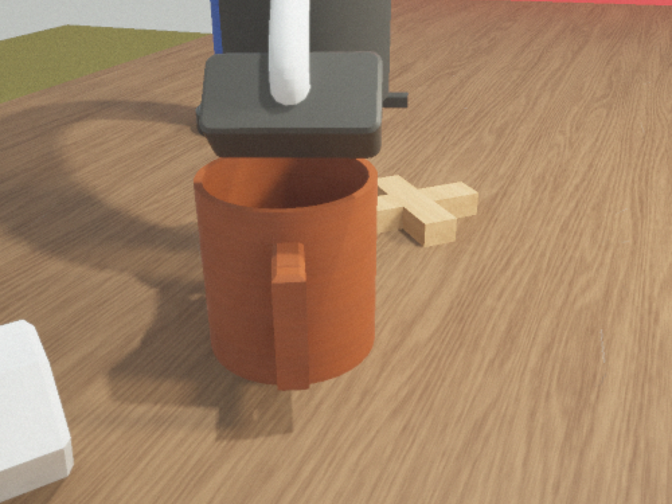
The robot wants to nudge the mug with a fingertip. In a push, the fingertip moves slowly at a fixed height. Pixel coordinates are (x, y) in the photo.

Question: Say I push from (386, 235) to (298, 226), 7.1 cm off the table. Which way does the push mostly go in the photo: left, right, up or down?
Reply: left

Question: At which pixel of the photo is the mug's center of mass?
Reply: (290, 278)

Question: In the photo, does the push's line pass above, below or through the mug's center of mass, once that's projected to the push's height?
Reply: Below it

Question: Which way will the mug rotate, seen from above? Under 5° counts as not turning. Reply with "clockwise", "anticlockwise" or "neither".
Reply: clockwise
